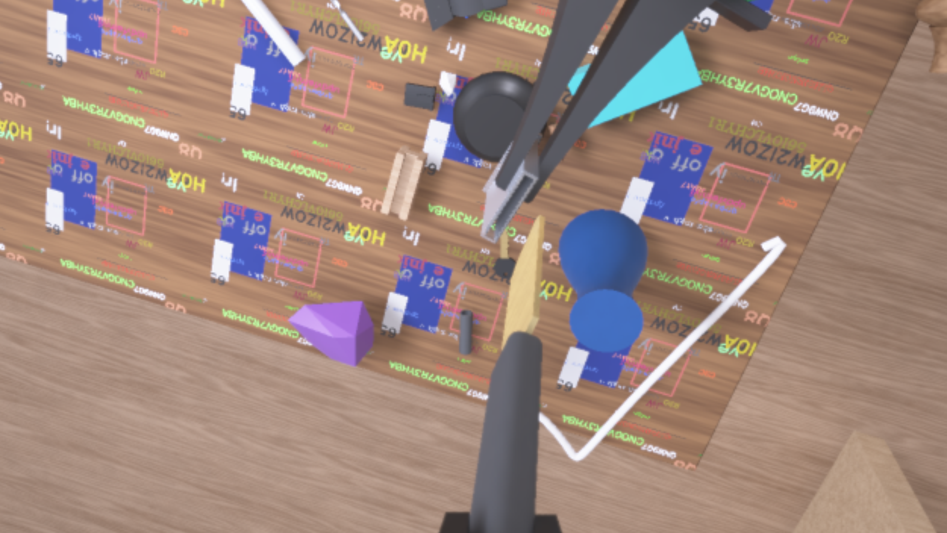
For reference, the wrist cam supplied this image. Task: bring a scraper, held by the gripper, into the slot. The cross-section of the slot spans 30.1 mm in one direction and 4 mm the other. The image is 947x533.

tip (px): (528, 239)
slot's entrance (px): (509, 208)
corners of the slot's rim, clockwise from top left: (524, 174), (534, 179), (494, 240), (485, 235)
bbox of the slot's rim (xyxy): [485, 174, 534, 240]
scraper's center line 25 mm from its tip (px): (525, 272)
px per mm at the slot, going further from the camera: 2.4
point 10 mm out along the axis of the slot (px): (508, 219)
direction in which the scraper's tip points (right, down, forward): [0.14, -0.37, 0.92]
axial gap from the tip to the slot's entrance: 14.1 mm
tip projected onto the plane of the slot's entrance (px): (528, 222)

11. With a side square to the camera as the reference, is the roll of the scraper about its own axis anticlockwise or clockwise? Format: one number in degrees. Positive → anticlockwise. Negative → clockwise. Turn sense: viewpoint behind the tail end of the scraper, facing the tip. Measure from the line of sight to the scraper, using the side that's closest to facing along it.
-17

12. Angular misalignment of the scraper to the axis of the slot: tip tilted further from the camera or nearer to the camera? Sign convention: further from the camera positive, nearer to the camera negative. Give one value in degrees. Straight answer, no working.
1

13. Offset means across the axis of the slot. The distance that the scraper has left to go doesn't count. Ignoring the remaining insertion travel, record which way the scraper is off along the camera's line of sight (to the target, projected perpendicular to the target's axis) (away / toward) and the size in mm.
Away, 5.6 mm

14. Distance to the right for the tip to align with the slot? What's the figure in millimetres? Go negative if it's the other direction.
-7.6

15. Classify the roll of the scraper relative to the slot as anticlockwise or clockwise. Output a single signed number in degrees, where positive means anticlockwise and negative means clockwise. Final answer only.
9

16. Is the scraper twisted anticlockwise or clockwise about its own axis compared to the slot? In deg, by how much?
9° anticlockwise

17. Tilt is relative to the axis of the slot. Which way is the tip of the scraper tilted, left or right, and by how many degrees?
Right, 2 degrees

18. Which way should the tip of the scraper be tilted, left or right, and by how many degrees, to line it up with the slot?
Left, 2 degrees
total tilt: 3°
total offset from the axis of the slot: 9.4 mm
